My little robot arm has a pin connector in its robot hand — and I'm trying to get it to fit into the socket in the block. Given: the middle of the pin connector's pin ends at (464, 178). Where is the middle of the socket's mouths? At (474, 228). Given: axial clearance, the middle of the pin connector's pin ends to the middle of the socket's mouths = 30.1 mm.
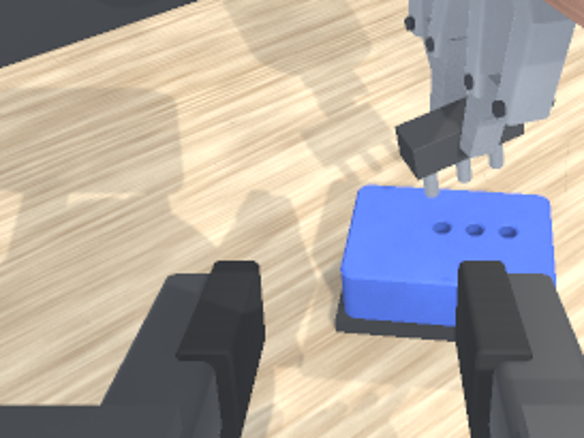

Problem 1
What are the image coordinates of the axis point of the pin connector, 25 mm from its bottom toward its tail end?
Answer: (459, 122)

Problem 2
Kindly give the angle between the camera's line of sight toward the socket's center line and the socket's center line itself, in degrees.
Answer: 45°

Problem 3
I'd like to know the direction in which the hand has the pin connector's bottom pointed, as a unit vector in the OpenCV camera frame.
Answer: [0.15, 0.66, 0.74]

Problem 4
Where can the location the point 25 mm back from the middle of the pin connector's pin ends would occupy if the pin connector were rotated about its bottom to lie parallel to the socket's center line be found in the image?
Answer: (468, 116)

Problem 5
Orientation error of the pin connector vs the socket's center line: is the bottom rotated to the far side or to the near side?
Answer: far side

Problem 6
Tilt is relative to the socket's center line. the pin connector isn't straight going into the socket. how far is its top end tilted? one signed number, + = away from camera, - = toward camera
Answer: -7°

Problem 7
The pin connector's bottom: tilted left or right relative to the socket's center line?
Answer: right

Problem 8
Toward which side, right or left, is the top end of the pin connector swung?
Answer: left

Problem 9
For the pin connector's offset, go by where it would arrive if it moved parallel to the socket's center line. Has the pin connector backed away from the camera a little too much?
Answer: No

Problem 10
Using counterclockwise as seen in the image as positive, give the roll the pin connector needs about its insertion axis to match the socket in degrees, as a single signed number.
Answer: -30

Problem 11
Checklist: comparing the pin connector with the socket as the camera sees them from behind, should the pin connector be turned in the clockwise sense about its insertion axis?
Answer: Yes
